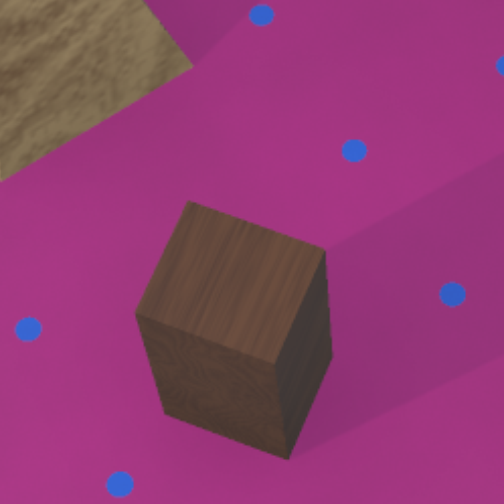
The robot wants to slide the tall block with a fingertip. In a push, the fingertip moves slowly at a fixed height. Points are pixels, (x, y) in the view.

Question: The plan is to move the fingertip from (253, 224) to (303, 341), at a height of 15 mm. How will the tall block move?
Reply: It slides, and turns clockwise by about 35° (seen from above).
